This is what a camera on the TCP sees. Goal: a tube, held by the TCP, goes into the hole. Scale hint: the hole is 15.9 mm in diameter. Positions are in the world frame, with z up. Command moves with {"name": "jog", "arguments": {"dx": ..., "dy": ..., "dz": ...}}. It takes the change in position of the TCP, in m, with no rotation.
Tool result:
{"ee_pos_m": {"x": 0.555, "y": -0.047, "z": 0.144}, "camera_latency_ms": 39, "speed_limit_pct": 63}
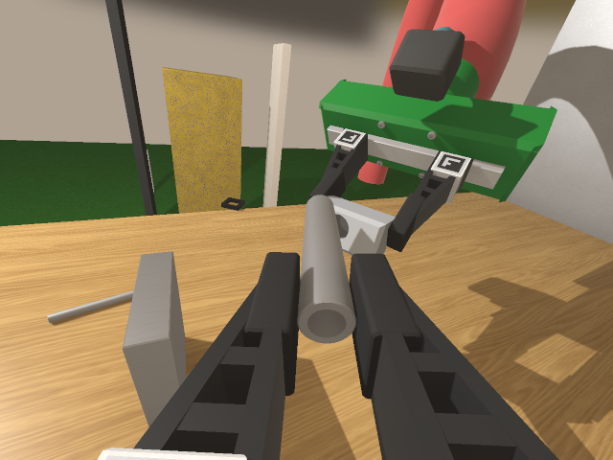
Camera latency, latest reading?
39 ms
